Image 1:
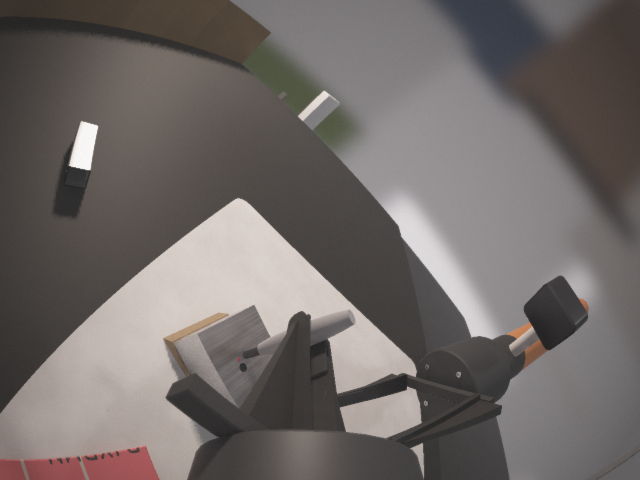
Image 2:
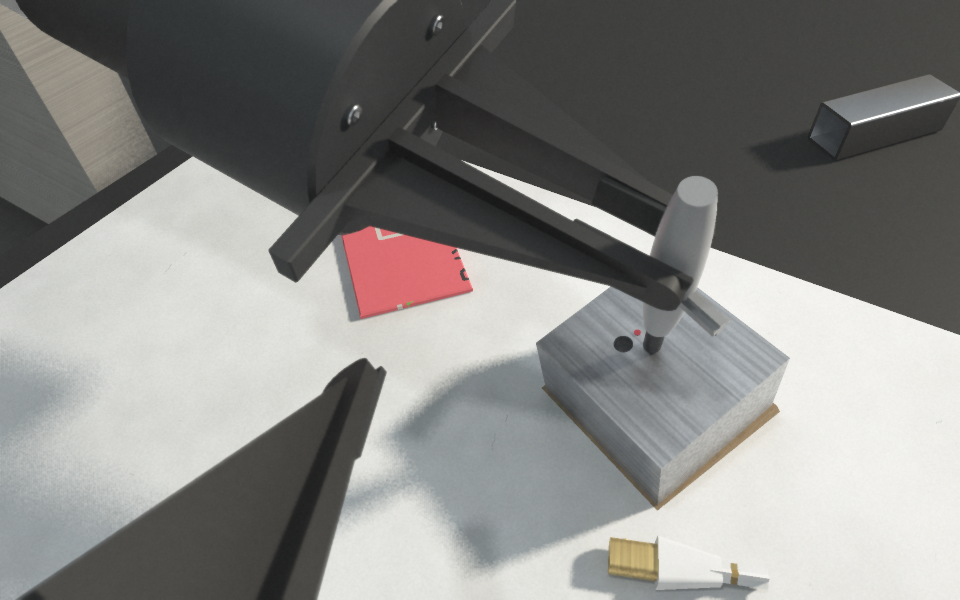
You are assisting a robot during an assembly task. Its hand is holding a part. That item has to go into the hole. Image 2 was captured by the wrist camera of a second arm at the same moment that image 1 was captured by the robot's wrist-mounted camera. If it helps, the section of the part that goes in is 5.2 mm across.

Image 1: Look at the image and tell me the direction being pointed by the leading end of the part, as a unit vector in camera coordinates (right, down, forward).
[-0.84, 0.45, 0.31]
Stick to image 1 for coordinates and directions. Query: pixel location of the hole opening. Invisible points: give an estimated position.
(243, 367)
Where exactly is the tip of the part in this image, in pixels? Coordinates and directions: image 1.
(245, 355)
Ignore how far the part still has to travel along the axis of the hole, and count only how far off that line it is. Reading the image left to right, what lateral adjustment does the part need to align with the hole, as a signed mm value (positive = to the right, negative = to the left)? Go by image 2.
-8.1 mm
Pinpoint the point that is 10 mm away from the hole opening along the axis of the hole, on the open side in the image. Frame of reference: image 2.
(623, 325)
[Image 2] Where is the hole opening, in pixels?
(623, 344)
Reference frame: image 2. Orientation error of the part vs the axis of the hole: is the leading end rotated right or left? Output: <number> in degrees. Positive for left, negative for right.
6
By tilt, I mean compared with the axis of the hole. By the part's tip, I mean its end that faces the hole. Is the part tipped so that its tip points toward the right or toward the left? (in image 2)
Its tip points toward the left.
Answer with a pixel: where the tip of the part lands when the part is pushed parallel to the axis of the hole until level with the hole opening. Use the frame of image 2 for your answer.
(651, 346)
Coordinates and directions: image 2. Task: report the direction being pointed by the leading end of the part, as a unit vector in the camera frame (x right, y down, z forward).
[0.09, 0.50, 0.86]
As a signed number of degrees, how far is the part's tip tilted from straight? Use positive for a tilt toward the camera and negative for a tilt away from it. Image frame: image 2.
-5°
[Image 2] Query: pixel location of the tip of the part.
(651, 345)
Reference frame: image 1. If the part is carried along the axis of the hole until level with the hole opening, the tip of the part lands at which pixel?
(245, 355)
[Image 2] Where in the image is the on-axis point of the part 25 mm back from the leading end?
(664, 303)
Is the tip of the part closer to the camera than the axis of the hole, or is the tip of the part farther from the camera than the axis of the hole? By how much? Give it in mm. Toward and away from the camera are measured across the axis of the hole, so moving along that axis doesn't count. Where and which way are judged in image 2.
0.5 mm closer
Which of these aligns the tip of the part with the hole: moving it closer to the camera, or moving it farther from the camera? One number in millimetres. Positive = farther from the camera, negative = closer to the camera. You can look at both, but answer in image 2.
0.5
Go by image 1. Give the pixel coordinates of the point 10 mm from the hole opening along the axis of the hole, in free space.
(254, 365)
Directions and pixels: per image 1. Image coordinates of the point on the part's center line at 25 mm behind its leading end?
(277, 344)
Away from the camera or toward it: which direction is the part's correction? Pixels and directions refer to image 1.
Toward the camera.
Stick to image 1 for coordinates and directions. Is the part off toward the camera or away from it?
away
